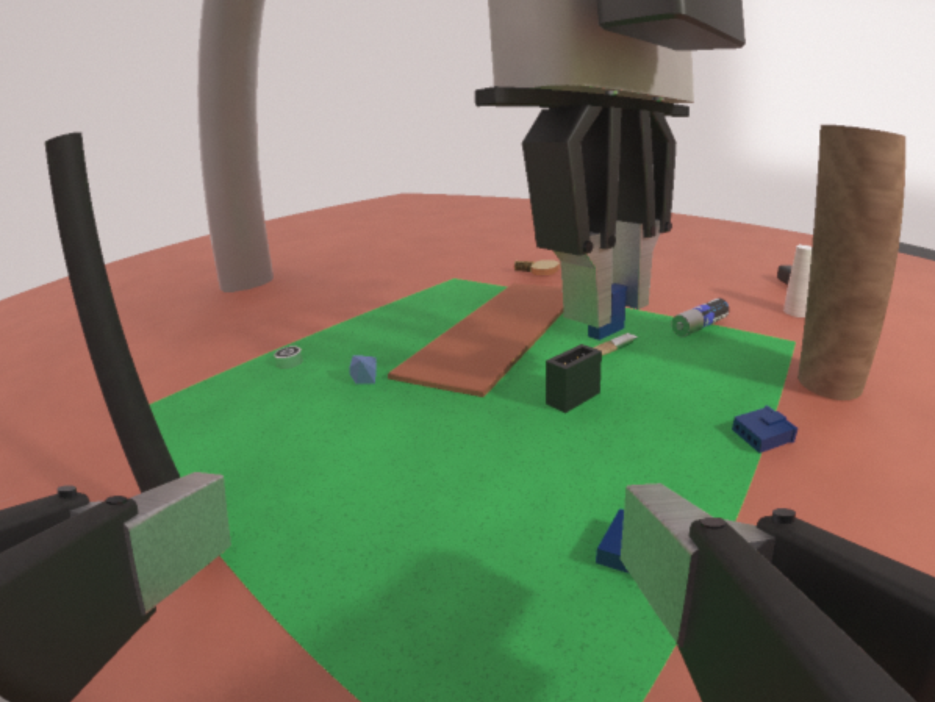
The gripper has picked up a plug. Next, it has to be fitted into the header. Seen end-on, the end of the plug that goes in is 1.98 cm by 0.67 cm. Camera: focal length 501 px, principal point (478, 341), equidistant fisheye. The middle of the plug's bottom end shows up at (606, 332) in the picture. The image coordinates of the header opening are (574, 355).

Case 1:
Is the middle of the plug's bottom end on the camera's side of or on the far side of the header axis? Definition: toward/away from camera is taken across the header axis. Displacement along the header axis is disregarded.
Far side

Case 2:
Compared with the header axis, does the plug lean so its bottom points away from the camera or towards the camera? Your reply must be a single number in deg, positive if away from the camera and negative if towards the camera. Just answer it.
0

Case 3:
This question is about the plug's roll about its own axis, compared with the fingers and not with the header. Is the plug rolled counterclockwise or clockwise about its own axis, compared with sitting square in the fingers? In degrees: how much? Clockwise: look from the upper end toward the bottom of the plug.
0°

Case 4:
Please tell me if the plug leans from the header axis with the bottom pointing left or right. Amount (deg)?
0°
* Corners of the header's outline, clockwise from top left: (553, 360), (582, 346), (593, 350), (565, 365)
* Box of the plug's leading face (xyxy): [587, 325, 624, 340]
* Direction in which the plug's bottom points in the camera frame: [0.06, 0.92, 0.39]
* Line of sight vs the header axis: 65°
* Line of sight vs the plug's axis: 68°
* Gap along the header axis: 7.3 mm
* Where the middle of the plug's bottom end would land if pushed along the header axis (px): (606, 347)
